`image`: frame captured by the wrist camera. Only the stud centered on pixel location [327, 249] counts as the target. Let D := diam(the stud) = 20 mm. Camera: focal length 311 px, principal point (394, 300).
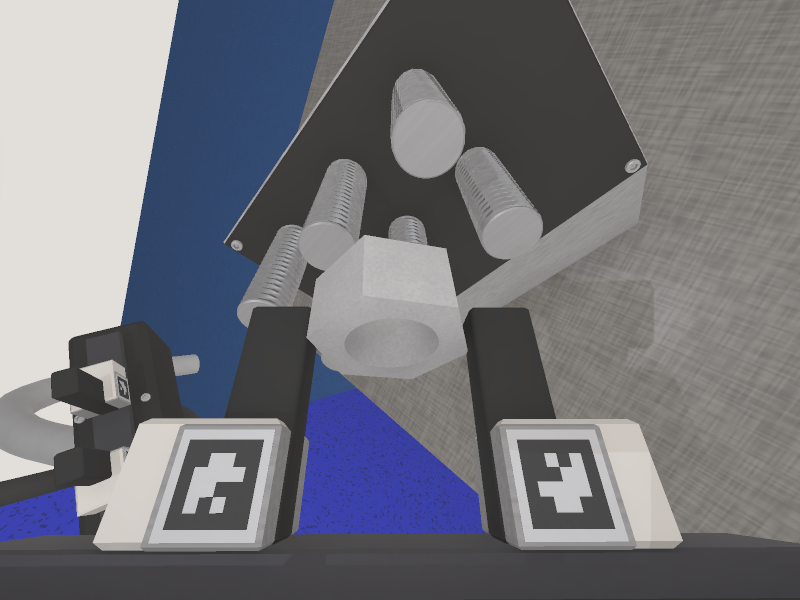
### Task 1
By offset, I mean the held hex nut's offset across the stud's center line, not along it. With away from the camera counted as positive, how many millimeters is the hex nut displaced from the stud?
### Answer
-9 mm
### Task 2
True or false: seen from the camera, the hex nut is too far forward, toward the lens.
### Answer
True
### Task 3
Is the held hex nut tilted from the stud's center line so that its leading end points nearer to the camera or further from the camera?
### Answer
nearer
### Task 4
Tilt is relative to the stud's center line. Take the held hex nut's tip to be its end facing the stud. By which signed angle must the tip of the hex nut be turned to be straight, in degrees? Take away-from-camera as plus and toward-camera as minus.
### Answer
+8°
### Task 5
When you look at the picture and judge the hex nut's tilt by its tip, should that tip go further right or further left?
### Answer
The tip should go further right.
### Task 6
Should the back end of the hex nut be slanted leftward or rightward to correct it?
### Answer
It should be slanted leftward.
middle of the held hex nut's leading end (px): (389, 288)
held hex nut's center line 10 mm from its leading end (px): (390, 320)
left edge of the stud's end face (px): (299, 244)
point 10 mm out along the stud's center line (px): (322, 267)
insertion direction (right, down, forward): [0.00, -0.67, 0.74]
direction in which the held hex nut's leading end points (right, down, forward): [-0.04, -0.78, 0.63]
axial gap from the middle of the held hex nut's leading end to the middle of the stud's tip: 27 mm
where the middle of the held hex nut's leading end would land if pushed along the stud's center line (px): (390, 234)
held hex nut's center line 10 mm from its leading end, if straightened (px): (389, 315)
